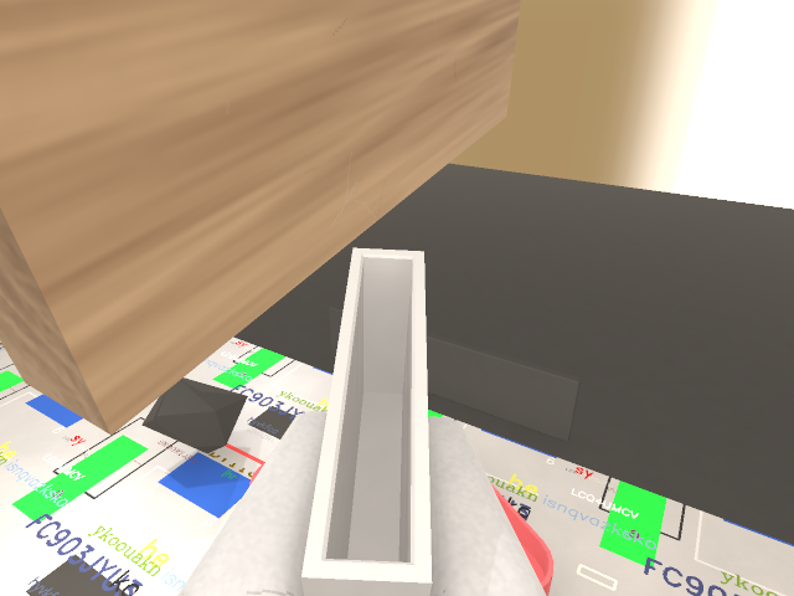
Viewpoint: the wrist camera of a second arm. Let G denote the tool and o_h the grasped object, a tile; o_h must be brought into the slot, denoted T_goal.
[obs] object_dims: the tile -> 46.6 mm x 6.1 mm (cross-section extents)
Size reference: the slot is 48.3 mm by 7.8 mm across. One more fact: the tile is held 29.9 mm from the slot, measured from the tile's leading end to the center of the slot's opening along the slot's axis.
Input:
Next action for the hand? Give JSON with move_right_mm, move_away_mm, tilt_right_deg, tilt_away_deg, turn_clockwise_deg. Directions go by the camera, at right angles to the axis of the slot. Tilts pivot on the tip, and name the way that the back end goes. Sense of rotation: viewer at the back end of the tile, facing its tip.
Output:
{"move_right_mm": 2.6, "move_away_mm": 11.7, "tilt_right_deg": 2, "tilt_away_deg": -3, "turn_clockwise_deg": -28}
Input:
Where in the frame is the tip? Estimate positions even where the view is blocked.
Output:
[355, 202]
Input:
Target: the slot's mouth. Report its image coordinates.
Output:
[380, 366]
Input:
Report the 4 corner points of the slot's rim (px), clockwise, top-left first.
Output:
[363, 255], [412, 257], [410, 560], [325, 556]
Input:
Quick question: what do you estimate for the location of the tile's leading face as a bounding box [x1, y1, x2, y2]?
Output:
[26, 108, 506, 438]
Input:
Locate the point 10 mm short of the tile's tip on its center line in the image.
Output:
[348, 59]
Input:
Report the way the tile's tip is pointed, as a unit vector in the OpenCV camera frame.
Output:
[0.00, 0.80, 0.60]
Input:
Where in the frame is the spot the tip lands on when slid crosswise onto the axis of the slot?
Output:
[388, 139]
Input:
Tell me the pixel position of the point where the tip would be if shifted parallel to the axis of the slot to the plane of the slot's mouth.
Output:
[357, 444]
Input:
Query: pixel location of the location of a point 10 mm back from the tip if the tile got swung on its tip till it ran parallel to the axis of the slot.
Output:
[354, 61]
